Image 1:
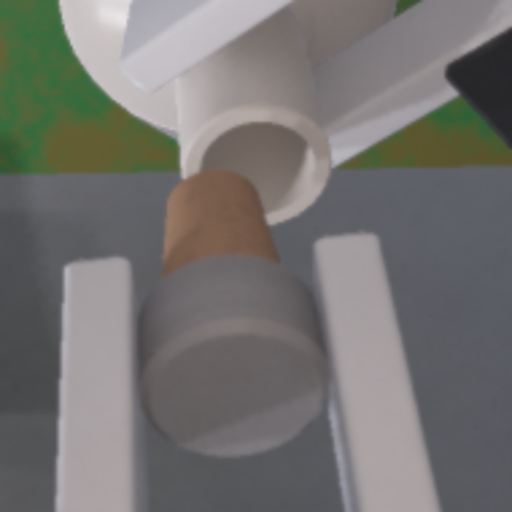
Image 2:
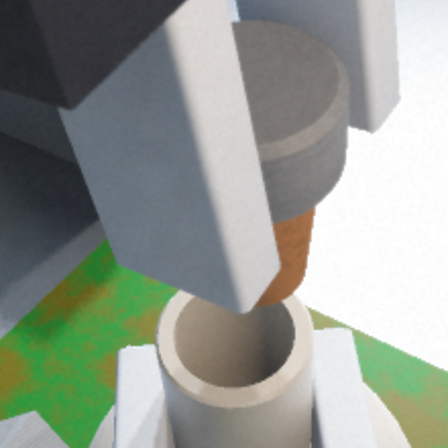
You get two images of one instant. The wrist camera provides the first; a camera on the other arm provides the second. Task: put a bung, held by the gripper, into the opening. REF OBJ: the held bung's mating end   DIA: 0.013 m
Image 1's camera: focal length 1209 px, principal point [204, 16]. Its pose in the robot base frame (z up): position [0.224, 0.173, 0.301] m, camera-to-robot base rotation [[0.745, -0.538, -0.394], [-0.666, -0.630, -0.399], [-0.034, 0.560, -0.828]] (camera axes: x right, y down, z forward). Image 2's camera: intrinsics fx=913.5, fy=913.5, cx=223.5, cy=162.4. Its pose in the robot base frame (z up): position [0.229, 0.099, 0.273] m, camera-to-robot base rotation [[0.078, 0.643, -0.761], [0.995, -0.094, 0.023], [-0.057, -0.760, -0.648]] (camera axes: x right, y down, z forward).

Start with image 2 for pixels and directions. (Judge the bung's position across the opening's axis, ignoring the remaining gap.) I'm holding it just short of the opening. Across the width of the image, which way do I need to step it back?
To the left.

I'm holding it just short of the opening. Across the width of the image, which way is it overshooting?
To the right.

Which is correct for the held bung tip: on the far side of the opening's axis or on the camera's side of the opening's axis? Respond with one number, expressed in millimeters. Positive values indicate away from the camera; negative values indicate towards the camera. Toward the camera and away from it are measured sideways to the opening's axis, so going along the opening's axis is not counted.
4.5

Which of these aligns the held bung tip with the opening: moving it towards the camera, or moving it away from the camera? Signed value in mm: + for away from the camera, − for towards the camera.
-4.5
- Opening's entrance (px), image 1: [257, 169]
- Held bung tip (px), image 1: [213, 206]
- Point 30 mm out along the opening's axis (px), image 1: [286, 360]
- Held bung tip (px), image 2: [258, 265]
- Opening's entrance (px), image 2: [234, 333]
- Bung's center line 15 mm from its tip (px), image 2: [252, 174]
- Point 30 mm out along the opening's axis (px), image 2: [218, 146]
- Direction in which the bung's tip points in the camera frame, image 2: [0.07, 0.67, 0.74]
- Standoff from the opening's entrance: 6.1 mm
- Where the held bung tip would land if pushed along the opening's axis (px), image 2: [260, 297]
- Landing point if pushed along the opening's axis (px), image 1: [210, 173]
